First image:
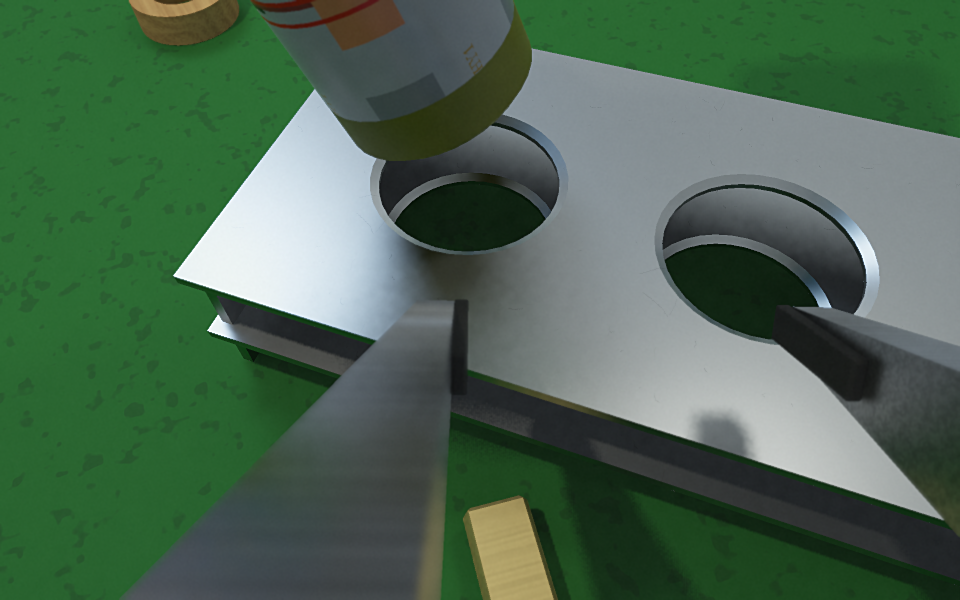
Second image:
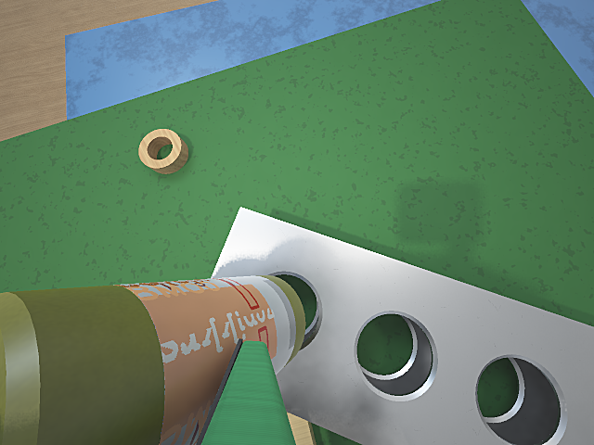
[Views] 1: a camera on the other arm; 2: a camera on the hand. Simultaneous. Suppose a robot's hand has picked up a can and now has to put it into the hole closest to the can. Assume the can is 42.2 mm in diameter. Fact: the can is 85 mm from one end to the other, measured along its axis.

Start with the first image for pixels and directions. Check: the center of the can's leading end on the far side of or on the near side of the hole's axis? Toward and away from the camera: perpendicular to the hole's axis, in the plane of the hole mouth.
far side
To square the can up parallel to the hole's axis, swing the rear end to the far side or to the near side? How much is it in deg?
near side, 2°
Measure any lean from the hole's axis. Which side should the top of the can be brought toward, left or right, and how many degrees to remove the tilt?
Right, 22°
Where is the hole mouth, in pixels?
(468, 176)
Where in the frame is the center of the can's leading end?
(440, 92)
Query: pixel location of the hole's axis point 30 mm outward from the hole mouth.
(466, 72)
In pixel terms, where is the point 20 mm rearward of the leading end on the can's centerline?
(396, 13)
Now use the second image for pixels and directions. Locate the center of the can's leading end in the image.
(267, 318)
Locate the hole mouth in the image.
(283, 311)
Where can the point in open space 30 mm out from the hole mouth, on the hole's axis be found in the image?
(277, 325)
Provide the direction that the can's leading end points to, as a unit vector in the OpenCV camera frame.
[0.40, 0.19, 0.89]
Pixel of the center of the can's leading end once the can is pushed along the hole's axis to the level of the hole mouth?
(274, 308)
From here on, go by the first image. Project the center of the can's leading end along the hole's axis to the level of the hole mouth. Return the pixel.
(446, 172)
